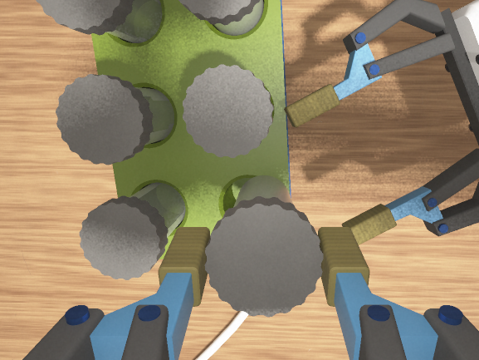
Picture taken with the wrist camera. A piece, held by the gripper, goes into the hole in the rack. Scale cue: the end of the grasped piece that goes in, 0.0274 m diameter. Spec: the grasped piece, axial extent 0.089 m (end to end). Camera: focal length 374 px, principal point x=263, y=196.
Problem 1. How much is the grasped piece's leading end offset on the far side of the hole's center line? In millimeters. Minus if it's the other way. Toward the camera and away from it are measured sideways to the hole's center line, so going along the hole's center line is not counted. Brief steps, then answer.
Tip at x=263, y=201, hole at x=248, y=204
Gap along the axis ≈ 4.0 mm
Pushed straight in, it lands at x=264, y=199
Its miss has a component of 9.6 px toward the camera
Scale that way ≈ 1.81 px/mm
Offset = 9.6 / 1.81 = 5.3 mm
=> -5.3

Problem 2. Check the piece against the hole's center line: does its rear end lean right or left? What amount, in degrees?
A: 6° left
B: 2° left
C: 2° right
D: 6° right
C

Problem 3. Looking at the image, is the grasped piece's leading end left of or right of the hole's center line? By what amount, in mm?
right, 7.1 mm

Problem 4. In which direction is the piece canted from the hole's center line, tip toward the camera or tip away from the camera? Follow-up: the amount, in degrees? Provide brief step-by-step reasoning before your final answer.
If it were straight, the piece would be seen about 15° from end-on
It's seen about 11° from end-on
Its rear end leans 15 - 11 = 4° toward the camera, so its tip points away from the camera
=> away, 4°

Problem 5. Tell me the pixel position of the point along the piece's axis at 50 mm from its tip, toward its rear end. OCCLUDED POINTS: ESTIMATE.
x=264, y=226

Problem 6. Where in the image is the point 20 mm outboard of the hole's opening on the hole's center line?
x=245, y=215

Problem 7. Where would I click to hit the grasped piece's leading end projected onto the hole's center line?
x=248, y=206
